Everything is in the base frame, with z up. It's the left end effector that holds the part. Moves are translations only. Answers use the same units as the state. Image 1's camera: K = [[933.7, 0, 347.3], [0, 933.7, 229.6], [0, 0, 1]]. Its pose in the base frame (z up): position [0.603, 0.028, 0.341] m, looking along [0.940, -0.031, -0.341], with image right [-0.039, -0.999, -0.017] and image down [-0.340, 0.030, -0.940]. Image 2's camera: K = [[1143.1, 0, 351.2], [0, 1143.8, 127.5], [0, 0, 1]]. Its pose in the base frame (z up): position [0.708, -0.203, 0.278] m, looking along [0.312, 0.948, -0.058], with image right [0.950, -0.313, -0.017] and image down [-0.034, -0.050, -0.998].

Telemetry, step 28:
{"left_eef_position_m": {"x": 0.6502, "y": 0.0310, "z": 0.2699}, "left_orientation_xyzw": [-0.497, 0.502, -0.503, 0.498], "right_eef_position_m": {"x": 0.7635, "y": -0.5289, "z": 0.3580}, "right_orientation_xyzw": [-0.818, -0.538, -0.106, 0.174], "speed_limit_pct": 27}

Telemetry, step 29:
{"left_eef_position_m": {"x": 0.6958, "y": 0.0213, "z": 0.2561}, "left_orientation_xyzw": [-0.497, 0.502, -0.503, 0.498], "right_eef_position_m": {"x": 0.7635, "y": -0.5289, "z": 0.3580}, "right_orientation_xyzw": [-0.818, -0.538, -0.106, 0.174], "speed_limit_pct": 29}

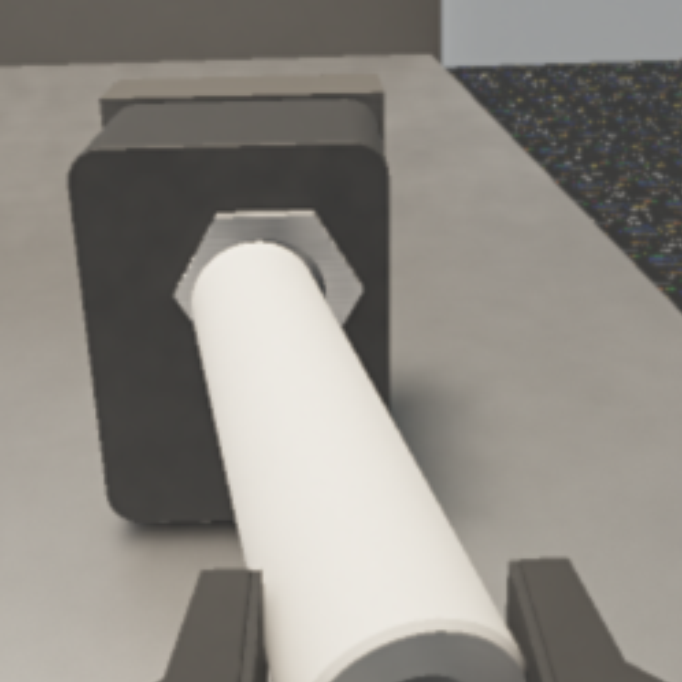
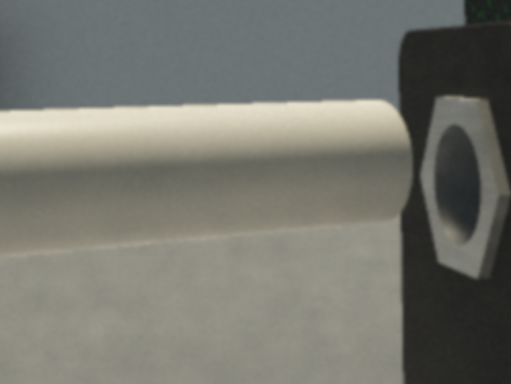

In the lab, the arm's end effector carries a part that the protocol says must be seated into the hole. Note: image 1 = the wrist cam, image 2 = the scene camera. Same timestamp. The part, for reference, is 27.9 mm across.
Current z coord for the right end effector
0.3580

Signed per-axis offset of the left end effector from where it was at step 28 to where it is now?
{"x": 0.0456, "y": -0.0097, "z": -0.0138}
